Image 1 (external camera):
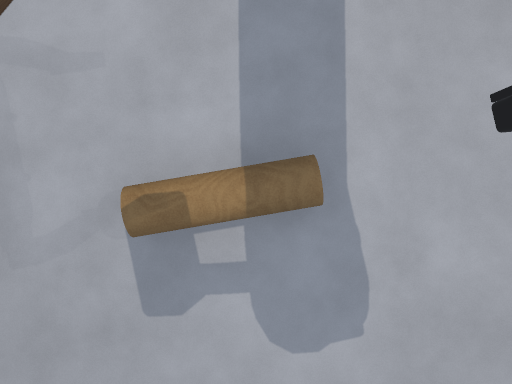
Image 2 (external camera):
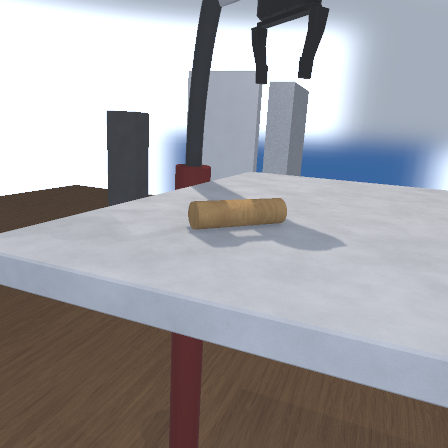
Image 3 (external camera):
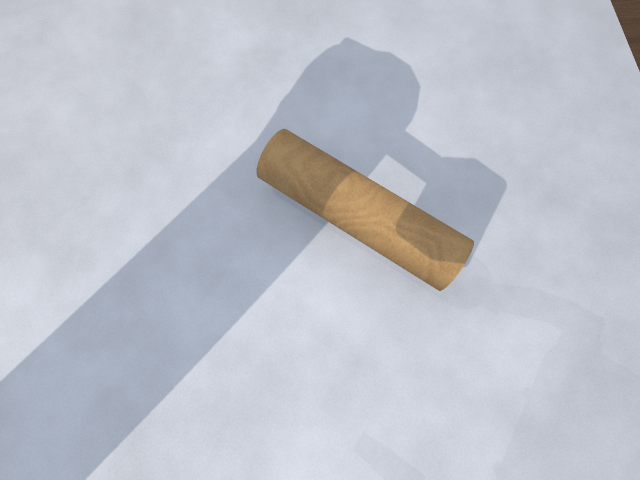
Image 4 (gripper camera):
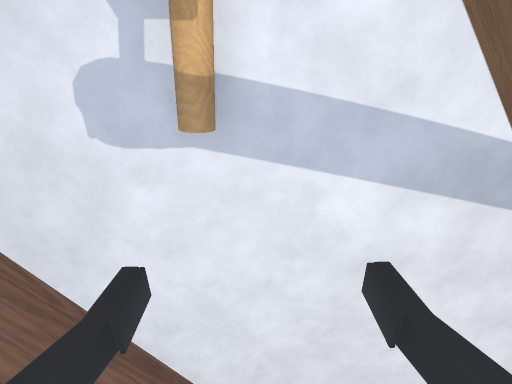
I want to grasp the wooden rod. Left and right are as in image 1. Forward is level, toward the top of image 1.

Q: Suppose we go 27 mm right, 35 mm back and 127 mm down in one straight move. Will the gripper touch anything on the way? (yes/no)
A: no
